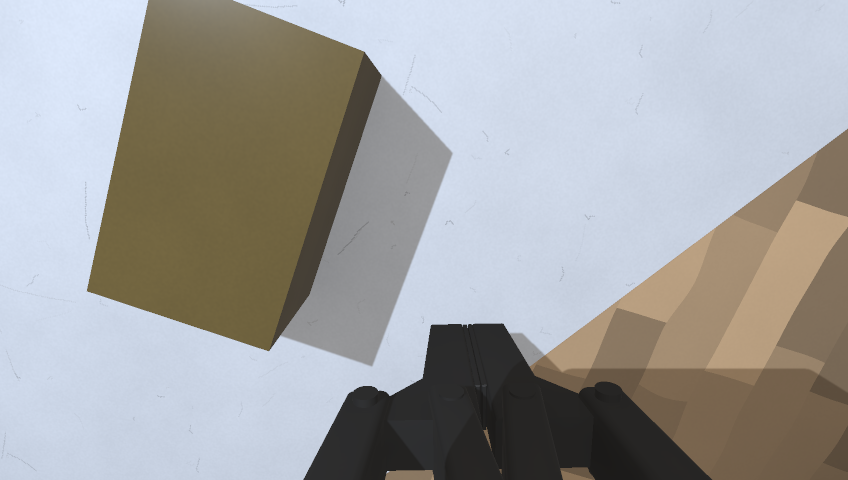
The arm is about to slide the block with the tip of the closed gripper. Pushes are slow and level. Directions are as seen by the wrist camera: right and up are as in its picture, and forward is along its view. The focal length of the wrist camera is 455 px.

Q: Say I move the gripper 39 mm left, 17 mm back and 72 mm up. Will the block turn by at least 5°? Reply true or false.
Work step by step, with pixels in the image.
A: The push goes from [467, 341] to [295, 31].
In the image, it goes mostly up.
The center of mass is at [250, 171]. Projected to the push's height, it's at [254, 170].
The push's line passes right of the center of mass.
Pushing up, right of the center of mass, turns it counterclockwise.
Answer: true

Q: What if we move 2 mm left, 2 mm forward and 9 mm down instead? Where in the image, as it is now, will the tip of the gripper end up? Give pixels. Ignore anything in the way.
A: [460, 374]
